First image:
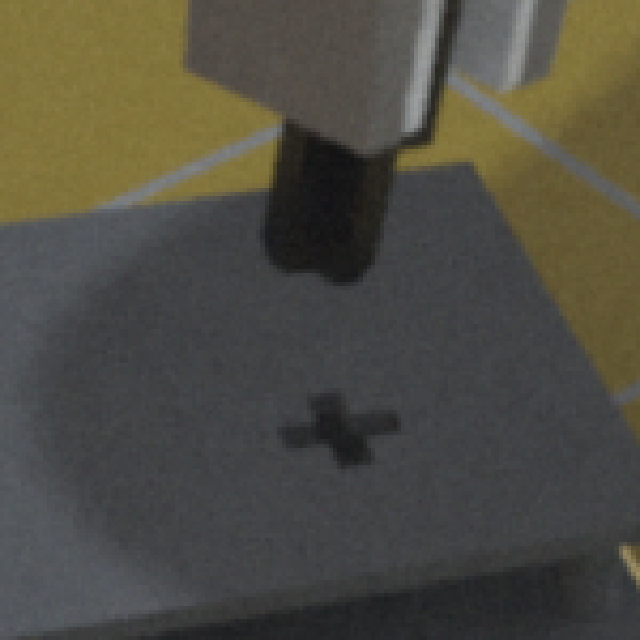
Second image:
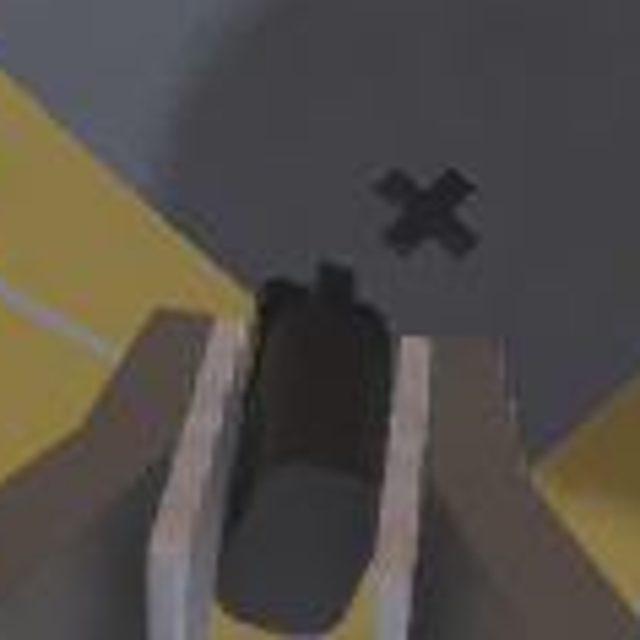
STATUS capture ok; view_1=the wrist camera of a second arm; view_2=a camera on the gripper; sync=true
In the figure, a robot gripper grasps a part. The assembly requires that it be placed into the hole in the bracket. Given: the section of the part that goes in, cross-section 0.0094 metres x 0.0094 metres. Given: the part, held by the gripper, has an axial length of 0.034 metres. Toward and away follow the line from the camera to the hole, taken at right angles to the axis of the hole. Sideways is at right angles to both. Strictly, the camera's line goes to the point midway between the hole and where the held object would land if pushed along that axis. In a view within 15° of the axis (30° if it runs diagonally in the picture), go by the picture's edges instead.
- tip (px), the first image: (315, 263)
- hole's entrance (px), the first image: (340, 429)
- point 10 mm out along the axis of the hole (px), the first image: (342, 327)
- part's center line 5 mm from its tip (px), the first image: (327, 203)
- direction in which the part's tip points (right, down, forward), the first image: [-0.27, 0.84, 0.47]
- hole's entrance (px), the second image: (427, 214)
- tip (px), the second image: (319, 302)
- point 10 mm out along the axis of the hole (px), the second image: (398, 263)
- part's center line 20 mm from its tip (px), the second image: (309, 437)
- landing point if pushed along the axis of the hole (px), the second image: (380, 209)
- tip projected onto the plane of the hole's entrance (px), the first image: (311, 455)
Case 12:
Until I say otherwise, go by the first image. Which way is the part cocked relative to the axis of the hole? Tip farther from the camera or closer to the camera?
closer
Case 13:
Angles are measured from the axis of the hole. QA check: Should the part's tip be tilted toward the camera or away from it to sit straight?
The tip should be tilted 11° away from the camera.
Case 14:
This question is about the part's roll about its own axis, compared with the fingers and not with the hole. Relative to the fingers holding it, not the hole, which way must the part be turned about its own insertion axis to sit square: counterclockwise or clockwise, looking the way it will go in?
Counterclockwise
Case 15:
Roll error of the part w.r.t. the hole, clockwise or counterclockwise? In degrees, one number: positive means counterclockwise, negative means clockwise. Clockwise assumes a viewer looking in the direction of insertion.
20
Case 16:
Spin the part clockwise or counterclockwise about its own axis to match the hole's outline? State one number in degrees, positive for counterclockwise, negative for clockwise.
-20
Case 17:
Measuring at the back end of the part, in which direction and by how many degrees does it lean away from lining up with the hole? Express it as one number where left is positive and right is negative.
-9°
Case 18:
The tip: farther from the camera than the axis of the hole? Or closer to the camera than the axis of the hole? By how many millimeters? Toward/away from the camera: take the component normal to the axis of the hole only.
3 mm closer
